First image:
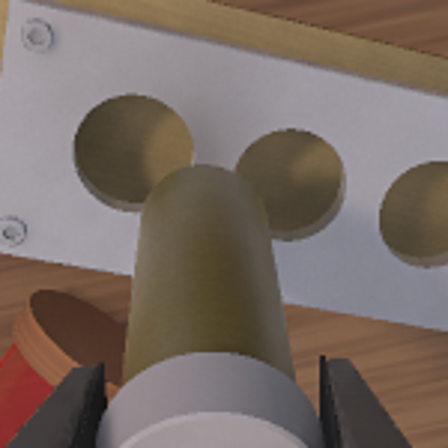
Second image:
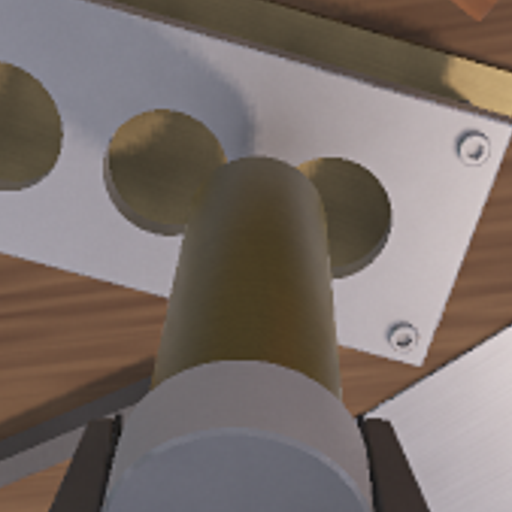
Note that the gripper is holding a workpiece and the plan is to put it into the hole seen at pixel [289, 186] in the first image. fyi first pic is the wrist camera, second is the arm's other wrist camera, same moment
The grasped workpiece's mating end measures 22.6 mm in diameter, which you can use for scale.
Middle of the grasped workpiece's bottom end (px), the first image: x=204, y=226
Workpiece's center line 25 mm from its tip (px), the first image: x=206, y=281
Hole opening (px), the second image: x=165, y=174
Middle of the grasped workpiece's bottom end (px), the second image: x=256, y=225
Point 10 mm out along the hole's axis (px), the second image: x=157, y=192
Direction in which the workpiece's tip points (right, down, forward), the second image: [0.03, -0.55, 0.84]
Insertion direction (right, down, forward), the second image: [0.08, -0.55, 0.83]
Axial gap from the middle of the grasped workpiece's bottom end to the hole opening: 22.8 mm
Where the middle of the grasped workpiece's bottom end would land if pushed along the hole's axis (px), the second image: x=265, y=181
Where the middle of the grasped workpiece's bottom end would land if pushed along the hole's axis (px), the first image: x=197, y=186
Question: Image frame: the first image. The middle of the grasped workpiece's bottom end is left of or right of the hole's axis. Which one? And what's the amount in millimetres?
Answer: 17.4 mm left
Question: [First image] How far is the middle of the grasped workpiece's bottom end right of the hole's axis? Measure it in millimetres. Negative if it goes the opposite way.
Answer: -17.4
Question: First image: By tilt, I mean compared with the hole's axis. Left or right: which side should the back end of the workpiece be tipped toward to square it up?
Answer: Right
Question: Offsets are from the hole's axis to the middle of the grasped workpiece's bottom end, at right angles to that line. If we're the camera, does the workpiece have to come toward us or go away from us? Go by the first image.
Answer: away from us
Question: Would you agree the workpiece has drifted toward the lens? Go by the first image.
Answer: Yes
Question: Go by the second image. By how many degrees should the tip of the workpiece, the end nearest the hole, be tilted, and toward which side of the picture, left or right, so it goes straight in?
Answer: 2.6° to the right
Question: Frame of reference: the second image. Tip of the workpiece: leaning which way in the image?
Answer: Left
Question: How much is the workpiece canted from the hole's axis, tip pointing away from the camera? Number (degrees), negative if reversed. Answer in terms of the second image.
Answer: +1.1
